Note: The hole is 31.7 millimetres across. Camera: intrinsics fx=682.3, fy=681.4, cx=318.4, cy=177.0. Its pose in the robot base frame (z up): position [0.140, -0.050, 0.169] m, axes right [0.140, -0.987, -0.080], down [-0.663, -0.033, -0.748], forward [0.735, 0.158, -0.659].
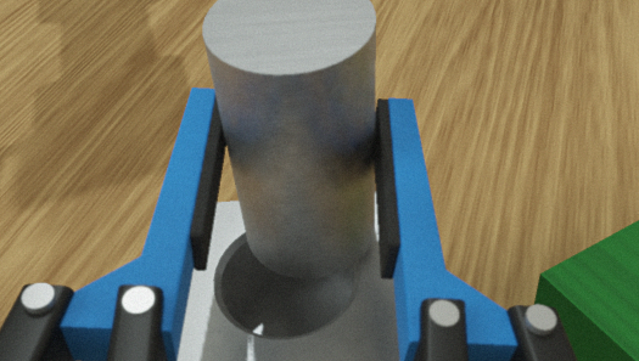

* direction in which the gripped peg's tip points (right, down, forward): [0.06, 0.68, 0.73]
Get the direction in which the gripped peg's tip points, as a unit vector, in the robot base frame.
[0.09, 0.04, -0.99]
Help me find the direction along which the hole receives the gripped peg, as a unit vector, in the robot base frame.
[0.08, 0.01, -1.00]
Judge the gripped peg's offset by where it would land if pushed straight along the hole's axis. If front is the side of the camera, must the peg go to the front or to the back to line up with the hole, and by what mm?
To the front, 11.6 mm.
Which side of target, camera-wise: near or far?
Far.
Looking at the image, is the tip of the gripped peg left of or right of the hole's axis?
right
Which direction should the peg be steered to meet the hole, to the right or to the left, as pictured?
It should be steered to the left.
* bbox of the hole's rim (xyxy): [219, 222, 353, 333]
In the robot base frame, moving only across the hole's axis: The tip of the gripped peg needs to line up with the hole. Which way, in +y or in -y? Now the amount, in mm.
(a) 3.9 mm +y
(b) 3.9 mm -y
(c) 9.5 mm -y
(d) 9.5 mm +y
a
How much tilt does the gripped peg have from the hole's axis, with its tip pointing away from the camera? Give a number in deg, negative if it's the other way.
1
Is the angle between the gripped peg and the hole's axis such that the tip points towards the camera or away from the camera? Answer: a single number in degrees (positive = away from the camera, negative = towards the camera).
1
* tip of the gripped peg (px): [310, 225]
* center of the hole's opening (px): [286, 274]
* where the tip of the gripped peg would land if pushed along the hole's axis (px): [311, 231]
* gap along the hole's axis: 2.4 mm
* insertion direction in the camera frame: [0.08, 0.69, 0.72]
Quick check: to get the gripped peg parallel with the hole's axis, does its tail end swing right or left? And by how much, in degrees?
left, 1°
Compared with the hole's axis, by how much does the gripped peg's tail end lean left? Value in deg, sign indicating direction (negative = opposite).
-1
